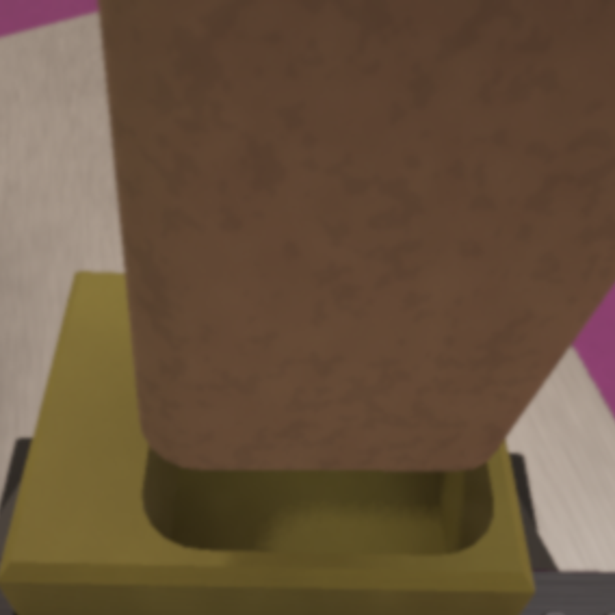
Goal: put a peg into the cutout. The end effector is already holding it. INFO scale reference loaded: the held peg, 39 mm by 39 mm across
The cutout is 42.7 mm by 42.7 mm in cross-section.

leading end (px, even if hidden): [315, 328]
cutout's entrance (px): [319, 411]
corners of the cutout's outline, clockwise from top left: [170, 294], [461, 307], [503, 557], [133, 548]
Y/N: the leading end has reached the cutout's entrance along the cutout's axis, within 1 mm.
no
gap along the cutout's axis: 14 mm
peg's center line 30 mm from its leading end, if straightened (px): [338, 48]
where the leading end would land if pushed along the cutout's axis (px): [309, 408]
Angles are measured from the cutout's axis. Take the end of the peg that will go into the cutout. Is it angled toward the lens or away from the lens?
Away from the lens
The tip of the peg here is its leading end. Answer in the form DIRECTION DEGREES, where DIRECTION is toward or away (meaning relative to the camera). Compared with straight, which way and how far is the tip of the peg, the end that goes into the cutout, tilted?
away 5
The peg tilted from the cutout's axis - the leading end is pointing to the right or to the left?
left
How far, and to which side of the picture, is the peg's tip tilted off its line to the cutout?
6° to the left
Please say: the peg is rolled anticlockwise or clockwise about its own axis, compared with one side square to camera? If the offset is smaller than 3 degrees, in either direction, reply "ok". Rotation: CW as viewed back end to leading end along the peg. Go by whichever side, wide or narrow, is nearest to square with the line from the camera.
anticlockwise
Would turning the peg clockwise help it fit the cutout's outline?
Yes.
